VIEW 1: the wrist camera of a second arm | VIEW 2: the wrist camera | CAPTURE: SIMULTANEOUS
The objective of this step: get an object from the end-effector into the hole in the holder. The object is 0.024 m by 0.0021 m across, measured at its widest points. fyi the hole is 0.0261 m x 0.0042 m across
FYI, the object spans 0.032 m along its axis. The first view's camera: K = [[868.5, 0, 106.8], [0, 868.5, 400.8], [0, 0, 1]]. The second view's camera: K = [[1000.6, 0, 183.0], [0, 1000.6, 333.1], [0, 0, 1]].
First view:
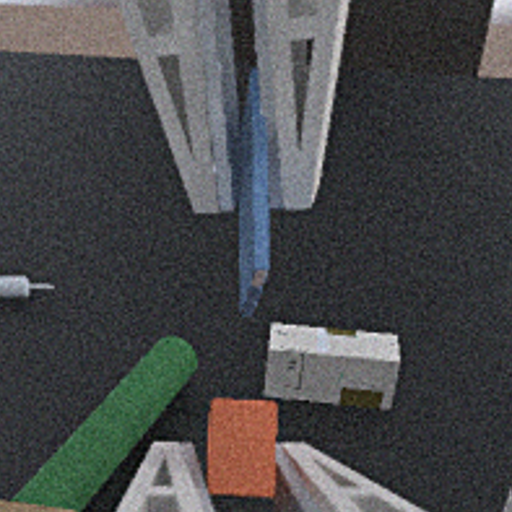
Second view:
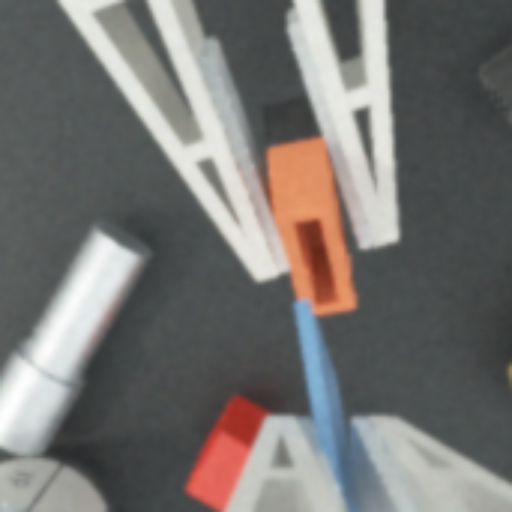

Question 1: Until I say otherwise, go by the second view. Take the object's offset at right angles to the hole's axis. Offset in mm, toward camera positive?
7.7 mm
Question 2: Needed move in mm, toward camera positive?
-7.7 mm
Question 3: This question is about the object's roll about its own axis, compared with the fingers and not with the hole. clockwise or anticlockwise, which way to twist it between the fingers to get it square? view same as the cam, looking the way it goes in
clockwise
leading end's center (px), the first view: [253, 295]
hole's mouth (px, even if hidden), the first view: [238, 418]
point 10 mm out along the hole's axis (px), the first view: [240, 358]
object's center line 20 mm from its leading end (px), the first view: [251, 177]
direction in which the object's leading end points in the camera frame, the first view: [-0.02, 0.98, -0.19]
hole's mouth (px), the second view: [318, 266]
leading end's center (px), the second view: [315, 339]
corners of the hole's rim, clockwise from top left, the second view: [293, 223], [320, 218], [340, 304], [316, 308]
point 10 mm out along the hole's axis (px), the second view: [325, 316]
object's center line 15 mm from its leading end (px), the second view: [331, 428]
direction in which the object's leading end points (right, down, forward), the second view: [-0.08, -0.85, 0.52]
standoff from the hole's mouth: 18.4 mm
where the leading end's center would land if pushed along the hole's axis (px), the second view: [303, 241]
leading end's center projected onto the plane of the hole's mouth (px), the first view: [250, 409]
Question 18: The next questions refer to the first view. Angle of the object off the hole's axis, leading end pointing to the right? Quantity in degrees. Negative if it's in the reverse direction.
3
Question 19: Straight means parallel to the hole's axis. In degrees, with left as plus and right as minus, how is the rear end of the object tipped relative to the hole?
+3°
